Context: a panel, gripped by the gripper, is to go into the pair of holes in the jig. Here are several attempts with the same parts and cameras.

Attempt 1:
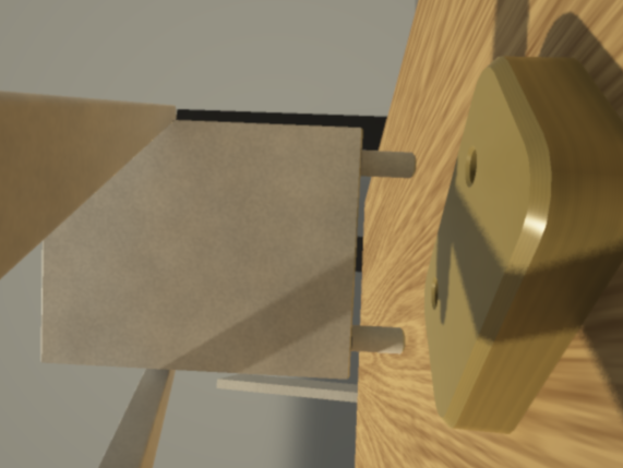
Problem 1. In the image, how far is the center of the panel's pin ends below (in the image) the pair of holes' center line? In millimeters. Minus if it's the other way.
4.2
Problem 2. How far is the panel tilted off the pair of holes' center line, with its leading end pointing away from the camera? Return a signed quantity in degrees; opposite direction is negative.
5.2
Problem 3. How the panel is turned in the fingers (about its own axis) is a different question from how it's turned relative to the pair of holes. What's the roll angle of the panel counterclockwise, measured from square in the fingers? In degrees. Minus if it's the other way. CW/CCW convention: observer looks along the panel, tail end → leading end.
16.1

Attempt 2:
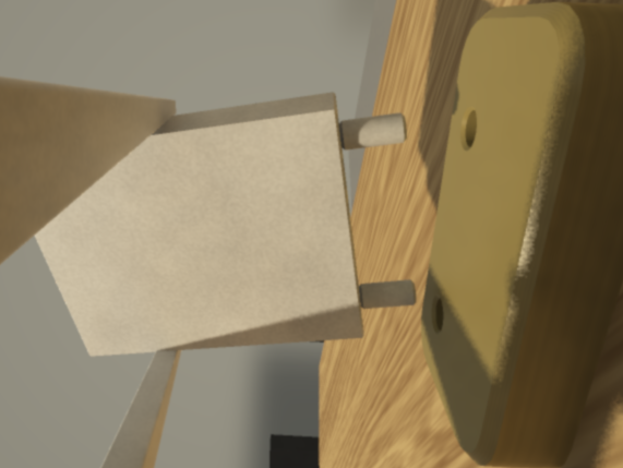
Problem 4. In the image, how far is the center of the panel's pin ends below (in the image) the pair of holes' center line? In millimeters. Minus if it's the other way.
-1.8
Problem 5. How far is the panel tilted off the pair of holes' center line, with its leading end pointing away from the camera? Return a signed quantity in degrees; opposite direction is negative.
-8.2
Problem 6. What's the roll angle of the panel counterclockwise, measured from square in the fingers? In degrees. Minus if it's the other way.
-8.6

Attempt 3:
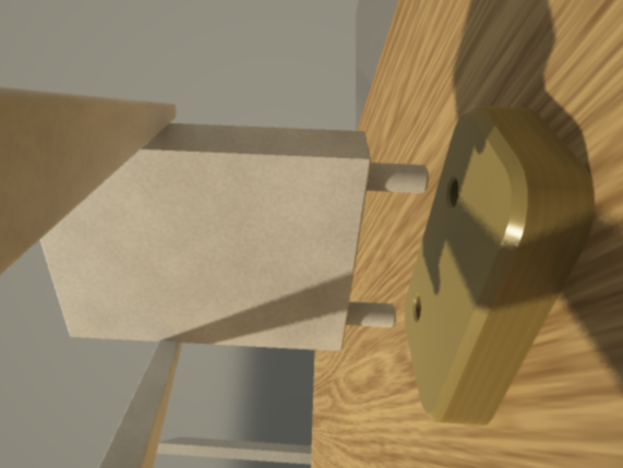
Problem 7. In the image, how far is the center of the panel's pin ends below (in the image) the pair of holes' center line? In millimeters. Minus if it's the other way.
0.2
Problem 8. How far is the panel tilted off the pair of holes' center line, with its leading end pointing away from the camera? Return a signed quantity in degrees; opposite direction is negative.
-1.0
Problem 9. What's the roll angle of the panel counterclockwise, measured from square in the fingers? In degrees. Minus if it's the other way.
-14.8

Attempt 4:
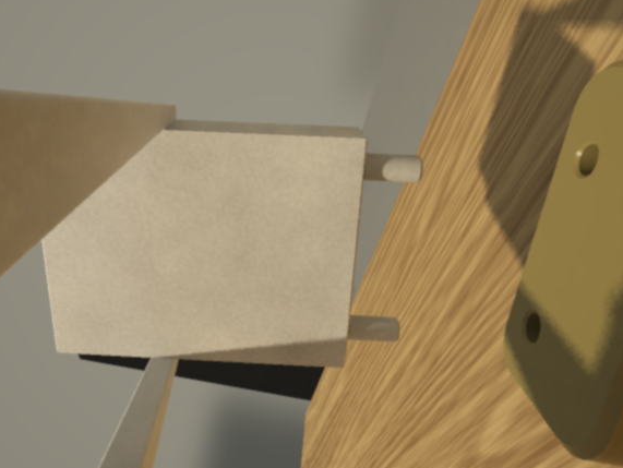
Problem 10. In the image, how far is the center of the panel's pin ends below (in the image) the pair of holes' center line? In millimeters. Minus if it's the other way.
7.2
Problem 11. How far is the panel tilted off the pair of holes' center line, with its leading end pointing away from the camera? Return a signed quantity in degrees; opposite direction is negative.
-1.4
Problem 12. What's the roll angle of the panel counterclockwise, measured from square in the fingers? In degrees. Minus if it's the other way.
0.0

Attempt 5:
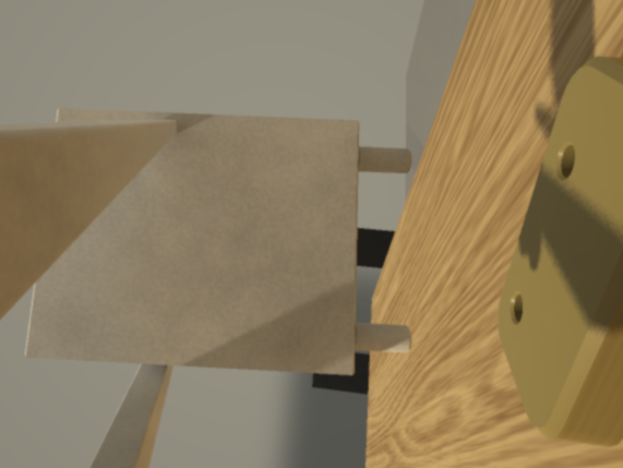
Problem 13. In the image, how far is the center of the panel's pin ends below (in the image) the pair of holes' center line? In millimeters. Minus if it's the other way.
4.1
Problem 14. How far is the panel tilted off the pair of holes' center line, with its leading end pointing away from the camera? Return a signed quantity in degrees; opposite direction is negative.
4.9
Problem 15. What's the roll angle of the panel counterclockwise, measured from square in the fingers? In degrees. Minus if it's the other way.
30.0

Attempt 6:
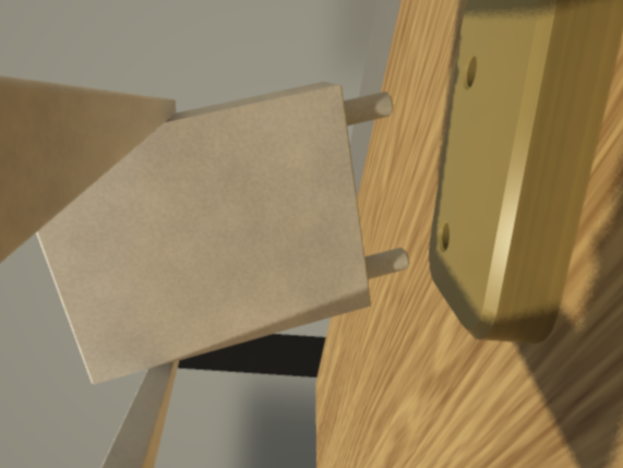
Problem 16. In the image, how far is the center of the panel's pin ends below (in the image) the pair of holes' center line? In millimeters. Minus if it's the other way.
7.1
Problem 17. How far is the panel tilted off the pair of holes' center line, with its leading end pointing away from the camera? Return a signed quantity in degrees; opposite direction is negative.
10.6
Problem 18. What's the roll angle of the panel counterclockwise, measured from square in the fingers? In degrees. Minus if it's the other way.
3.1

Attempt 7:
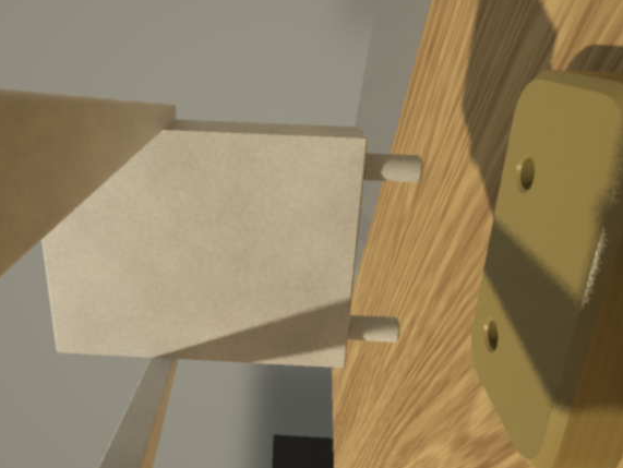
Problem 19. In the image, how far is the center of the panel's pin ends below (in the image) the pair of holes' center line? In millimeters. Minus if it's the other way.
0.0
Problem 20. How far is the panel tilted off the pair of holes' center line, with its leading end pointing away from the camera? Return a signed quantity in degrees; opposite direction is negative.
0.0
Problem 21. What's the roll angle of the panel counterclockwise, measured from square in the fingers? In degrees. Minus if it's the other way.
0.0
